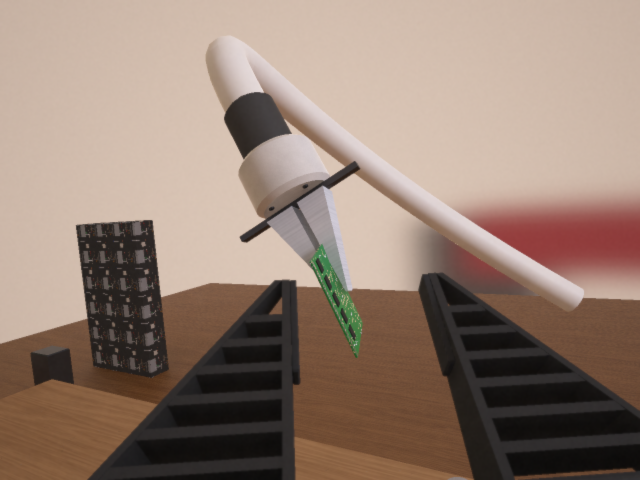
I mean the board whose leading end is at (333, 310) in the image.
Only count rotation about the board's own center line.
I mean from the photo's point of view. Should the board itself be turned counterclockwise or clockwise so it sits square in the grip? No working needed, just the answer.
Counterclockwise
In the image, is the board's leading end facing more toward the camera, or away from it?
Toward
